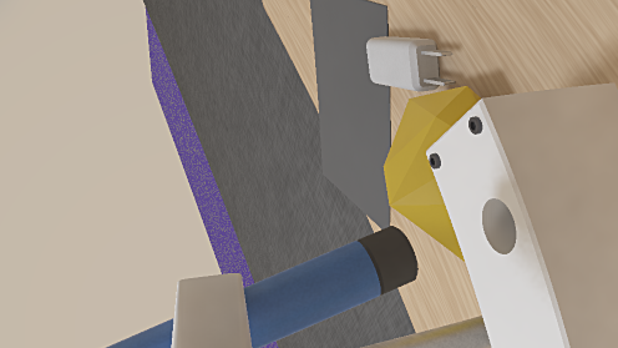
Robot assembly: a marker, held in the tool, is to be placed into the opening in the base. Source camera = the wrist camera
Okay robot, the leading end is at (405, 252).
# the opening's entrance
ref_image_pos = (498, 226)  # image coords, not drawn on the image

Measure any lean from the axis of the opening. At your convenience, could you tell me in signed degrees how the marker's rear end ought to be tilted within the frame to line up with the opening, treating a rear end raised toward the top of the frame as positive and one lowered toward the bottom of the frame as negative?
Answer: +7.6°
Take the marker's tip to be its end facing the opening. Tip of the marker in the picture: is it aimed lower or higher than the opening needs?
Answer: higher
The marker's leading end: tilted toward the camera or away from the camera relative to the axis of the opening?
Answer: toward
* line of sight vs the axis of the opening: 54.6°
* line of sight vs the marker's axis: 71.5°
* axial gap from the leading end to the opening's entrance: 31 mm
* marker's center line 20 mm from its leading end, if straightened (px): (335, 271)
